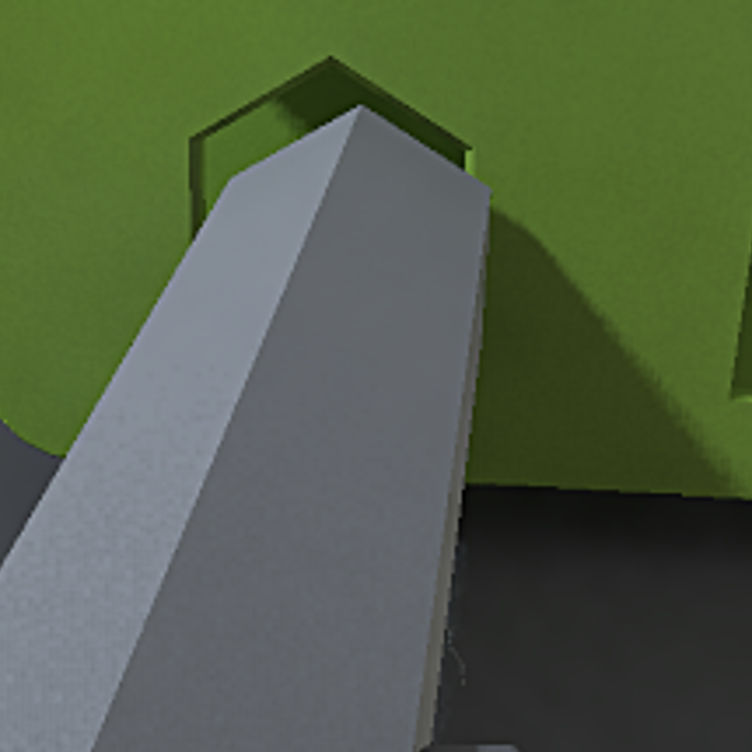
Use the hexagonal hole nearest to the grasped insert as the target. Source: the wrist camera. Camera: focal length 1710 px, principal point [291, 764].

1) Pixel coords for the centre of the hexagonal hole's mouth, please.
[328, 227]
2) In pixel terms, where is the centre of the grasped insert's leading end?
[359, 255]
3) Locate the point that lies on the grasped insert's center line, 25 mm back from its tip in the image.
[333, 334]
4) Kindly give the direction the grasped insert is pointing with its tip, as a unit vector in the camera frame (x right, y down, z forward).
[0.14, -0.56, 0.82]
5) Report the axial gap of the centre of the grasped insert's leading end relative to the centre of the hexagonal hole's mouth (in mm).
1.3
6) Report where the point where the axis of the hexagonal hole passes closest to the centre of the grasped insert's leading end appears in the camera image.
[327, 230]
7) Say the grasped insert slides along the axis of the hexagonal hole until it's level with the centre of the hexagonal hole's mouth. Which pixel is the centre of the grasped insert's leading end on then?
[360, 251]
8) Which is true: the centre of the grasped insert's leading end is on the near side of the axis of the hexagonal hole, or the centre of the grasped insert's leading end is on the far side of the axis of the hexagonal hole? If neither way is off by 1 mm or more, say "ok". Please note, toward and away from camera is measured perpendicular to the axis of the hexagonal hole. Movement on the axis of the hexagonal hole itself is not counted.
Far side
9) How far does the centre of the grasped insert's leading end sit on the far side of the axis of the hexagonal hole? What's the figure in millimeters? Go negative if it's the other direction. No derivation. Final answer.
1.3
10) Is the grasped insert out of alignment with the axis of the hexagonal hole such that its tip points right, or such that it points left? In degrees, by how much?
0°
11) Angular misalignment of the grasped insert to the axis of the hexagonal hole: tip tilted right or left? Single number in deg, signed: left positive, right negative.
0
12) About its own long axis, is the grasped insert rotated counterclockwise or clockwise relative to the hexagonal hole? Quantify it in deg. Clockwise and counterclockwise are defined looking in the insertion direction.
0°
